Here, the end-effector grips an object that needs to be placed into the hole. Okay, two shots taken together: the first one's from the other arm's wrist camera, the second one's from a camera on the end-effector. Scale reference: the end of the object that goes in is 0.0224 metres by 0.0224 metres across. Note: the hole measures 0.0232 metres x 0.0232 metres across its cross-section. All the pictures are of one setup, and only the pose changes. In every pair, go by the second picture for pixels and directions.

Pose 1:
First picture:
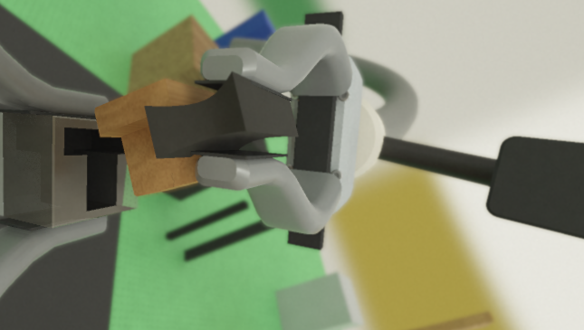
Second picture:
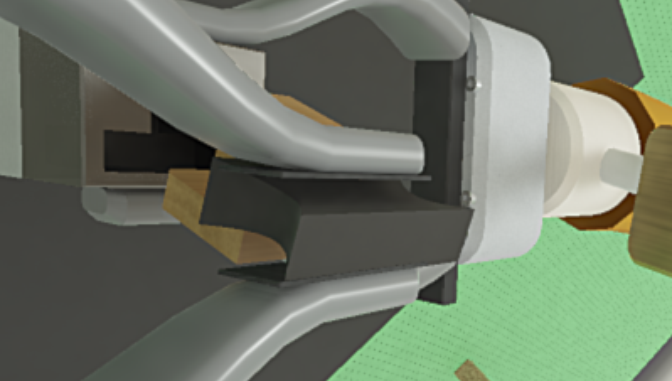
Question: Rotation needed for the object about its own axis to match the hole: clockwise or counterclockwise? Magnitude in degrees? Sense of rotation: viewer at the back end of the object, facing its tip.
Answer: 0°
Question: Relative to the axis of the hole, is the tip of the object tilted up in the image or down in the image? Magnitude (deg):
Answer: 19° up
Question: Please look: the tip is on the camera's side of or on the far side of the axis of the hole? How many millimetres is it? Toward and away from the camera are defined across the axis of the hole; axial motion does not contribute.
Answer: 2 mm to the far side
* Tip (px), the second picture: (245, 148)
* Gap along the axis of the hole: 15 mm

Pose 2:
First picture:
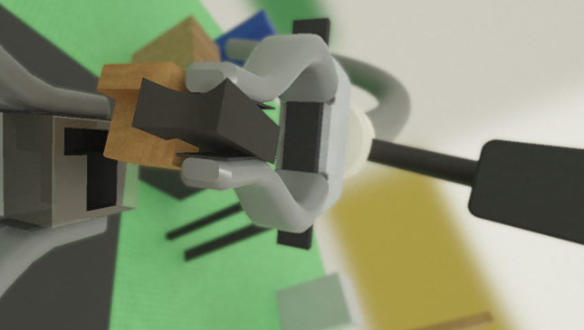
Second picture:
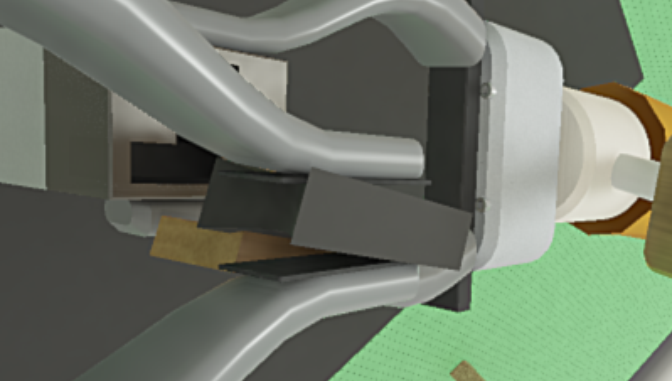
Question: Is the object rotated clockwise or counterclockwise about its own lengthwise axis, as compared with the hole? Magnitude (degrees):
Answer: 14° clockwise
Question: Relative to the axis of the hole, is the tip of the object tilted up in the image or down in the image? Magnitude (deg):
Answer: 0°
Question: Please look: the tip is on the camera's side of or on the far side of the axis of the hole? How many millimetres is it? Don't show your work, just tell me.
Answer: 1 mm to the far side
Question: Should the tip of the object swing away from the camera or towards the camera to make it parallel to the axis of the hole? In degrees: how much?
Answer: 0°
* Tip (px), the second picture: (237, 203)
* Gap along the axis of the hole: 8 mm
